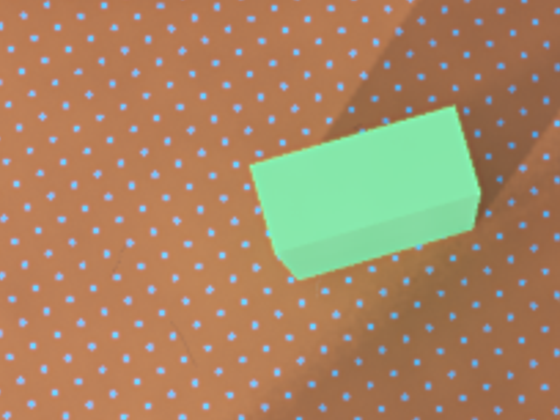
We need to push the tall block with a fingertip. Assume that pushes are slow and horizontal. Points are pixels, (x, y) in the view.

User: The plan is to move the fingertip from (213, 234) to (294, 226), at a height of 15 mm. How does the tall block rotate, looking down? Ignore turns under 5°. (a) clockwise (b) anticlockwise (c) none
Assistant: c
